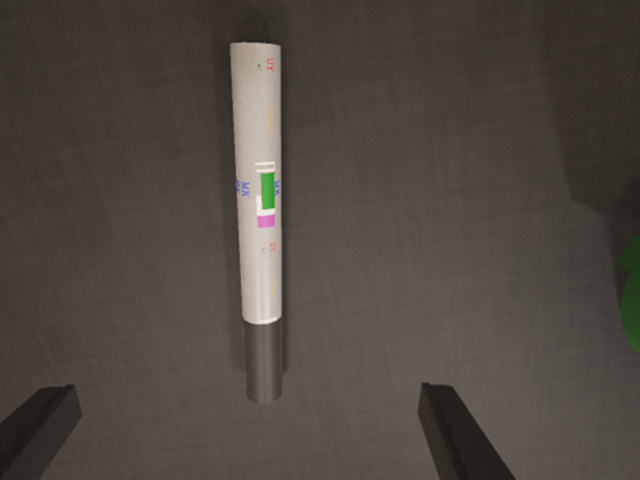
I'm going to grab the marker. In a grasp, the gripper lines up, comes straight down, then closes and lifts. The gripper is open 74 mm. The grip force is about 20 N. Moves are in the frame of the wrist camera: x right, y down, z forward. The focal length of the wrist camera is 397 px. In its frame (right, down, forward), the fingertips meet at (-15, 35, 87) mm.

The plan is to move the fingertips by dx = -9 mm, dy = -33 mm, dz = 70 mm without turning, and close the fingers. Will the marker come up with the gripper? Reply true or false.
true
